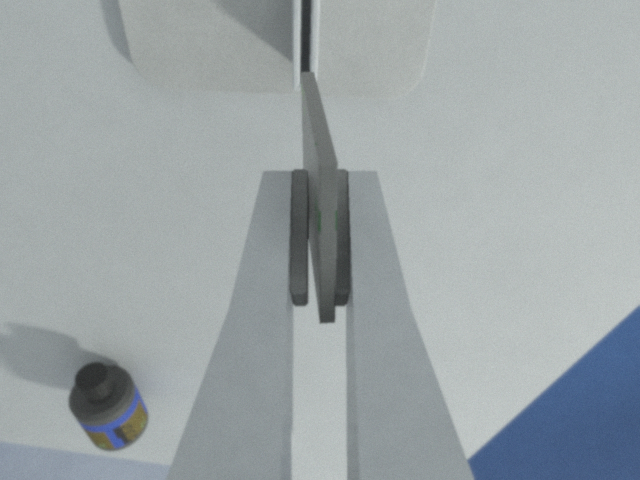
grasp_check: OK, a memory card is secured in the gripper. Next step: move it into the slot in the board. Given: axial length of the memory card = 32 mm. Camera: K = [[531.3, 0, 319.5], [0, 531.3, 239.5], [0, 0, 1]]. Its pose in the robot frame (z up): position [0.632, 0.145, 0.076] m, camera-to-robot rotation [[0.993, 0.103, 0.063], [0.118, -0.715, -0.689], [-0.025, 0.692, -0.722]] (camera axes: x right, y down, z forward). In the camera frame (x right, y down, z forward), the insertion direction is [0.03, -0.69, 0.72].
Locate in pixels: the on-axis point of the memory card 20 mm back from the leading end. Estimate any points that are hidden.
(319, 202)

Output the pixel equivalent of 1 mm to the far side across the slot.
4.2

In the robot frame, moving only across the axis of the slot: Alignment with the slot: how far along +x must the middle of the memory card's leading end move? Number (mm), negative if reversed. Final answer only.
-2.5

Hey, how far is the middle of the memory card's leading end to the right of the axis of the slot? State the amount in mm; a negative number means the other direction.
2.5

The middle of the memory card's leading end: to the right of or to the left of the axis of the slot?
Right

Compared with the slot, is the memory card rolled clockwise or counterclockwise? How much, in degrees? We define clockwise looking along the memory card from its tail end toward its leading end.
2° counterclockwise

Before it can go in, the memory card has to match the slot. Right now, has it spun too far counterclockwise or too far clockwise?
counterclockwise

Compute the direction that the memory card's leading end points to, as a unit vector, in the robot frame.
[-0.10, -0.16, -0.98]

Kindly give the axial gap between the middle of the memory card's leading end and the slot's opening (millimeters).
45.7

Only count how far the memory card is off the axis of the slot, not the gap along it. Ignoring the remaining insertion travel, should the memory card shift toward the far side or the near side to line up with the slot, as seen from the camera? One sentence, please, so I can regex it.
It should shift toward the far side.

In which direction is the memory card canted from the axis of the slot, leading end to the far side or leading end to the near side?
Far side

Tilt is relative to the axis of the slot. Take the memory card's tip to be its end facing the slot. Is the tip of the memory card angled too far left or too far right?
Too far left

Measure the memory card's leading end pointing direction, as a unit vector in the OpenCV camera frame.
[-0.09, -0.57, 0.82]

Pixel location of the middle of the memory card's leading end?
(308, 141)

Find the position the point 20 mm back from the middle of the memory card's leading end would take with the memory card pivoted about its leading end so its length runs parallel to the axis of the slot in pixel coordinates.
(302, 219)

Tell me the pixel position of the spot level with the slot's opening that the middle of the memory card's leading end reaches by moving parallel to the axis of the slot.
(316, 32)

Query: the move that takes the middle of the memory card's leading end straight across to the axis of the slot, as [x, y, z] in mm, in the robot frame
[-2.5, -1.4, 0.0]
